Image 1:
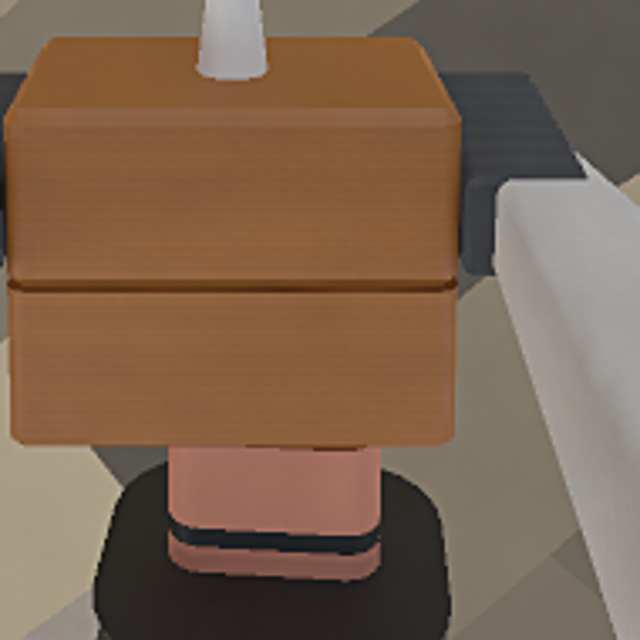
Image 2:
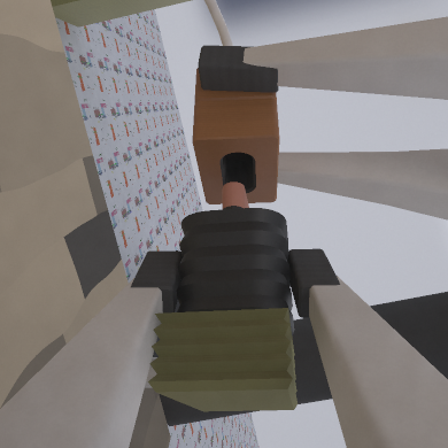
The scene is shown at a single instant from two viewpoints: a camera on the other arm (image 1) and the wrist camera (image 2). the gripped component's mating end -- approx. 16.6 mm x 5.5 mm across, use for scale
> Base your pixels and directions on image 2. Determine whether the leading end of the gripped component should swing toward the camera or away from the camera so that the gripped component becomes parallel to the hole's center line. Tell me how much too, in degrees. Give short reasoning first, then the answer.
If it were straight, the gripped component would be seen about 60° from end-on
It's seen about 60° from end-on
Its rear end leans 60 - 60 = 0°
=> 0°
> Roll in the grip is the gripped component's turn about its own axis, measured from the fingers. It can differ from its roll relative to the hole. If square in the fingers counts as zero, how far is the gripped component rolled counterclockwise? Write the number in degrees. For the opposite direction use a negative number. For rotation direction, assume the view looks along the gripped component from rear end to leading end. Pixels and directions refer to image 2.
8
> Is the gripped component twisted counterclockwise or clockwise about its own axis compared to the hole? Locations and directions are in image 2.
counterclockwise
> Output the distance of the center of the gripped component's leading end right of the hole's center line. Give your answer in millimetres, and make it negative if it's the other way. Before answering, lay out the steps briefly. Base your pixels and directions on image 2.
Leading end at (236, 197), hole at (238, 174)
Gap along the axis ≈ 4.9 mm
Pushed straight in, it lands at (236, 181)
Its miss has a component of 2.2 px left
Scale that way ≈ 3.87 px/mm
Offset = 2.2 / 3.87 = 0.6 mm
=> -0.6
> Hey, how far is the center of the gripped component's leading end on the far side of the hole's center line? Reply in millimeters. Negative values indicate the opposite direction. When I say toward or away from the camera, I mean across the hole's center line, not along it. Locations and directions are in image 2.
3.3
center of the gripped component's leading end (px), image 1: (274, 428)
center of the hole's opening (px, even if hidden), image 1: (232, 373)
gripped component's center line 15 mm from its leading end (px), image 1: (273, 606)
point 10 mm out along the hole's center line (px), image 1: (232, 495)
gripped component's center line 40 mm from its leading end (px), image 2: (237, 366)
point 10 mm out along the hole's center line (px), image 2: (239, 209)
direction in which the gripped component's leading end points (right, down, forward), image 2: [-0.01, -0.85, 0.53]
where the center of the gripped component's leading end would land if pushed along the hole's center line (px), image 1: (274, 368)
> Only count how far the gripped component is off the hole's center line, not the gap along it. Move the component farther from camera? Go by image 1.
No
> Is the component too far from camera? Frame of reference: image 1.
Yes
